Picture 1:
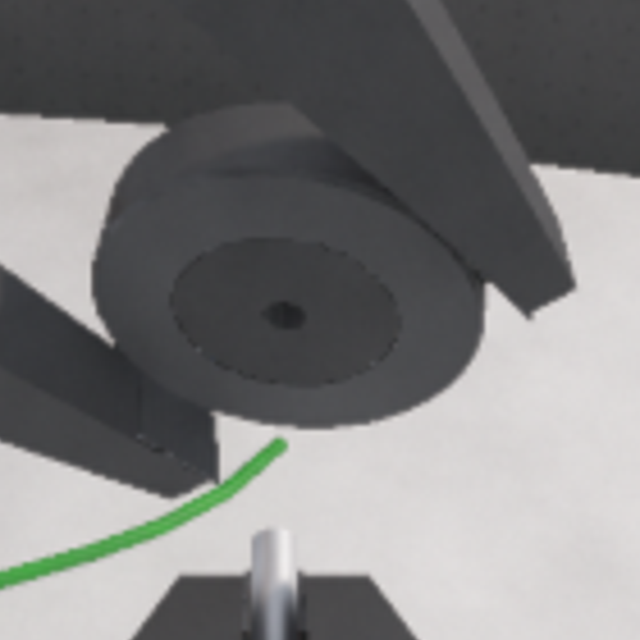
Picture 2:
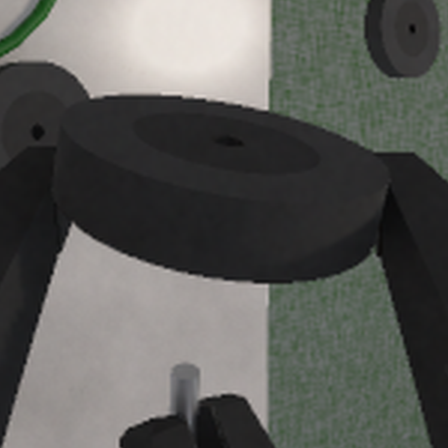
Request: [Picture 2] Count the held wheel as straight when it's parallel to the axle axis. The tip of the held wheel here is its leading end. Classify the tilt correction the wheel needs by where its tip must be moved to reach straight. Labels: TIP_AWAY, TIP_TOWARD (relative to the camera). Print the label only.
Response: TIP_AWAY
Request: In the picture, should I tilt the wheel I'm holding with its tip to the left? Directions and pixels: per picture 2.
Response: No
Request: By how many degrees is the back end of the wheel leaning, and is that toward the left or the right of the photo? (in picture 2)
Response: 6°, toward the right.
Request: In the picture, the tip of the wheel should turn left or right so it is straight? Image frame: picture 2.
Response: right
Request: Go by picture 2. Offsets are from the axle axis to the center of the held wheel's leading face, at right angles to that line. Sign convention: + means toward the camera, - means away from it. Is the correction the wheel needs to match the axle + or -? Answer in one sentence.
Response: The correction is -.
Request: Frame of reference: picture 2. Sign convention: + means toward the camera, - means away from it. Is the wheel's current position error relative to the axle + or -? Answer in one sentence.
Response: The error is +.
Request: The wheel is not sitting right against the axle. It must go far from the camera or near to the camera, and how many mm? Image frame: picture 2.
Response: Far from the camera, by 1 mm.
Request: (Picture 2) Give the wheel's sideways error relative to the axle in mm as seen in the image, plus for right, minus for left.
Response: +3 mm
